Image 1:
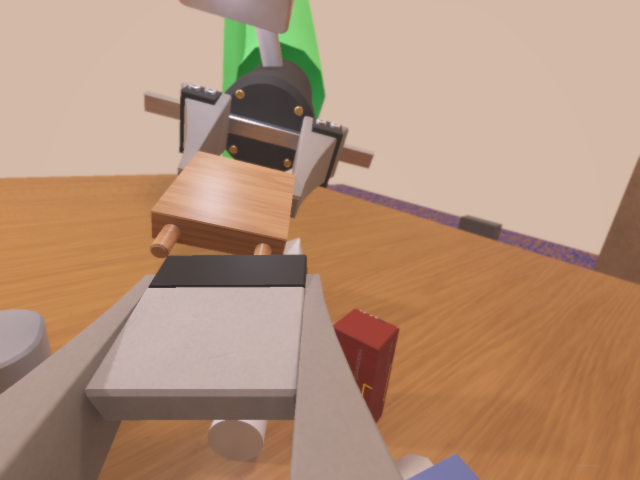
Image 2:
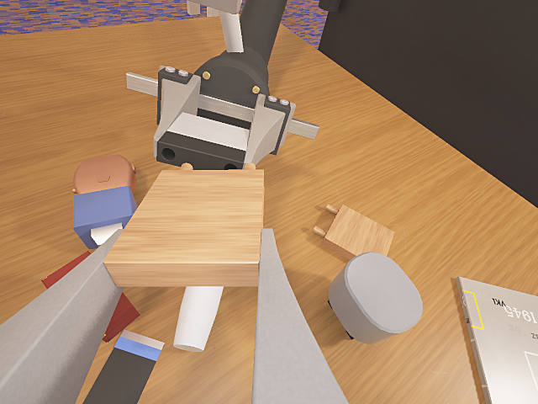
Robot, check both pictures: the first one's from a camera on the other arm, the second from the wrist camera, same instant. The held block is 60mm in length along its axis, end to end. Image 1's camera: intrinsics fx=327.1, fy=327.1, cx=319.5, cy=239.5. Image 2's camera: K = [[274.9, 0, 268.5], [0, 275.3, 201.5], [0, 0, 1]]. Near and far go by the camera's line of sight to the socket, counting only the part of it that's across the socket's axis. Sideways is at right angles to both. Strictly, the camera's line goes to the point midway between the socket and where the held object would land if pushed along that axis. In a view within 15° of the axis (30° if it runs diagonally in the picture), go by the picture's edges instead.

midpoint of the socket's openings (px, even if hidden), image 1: x=239, y=268
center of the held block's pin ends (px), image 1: x=209, y=262
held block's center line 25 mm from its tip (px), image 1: x=228, y=216
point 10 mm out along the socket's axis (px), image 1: x=246, y=247
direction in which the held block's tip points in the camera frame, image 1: [0.01, 0.59, -0.81]
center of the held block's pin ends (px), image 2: x=218, y=167
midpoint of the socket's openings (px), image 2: x=199, y=162
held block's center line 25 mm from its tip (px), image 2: x=208, y=199
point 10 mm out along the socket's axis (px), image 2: x=194, y=173
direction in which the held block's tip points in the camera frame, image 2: [0.01, -0.59, 0.81]
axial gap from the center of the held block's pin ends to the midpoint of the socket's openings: 2 mm
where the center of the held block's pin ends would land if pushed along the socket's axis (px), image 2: x=219, y=165
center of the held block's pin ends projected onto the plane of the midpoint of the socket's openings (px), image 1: x=207, y=266

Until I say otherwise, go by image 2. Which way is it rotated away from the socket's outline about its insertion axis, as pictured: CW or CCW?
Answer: CCW

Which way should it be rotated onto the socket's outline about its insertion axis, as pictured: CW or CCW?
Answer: CW

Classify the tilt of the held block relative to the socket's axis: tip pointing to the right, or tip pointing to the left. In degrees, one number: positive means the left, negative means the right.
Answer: 1

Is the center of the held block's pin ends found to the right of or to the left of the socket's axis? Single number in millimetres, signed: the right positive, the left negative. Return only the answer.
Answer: 8
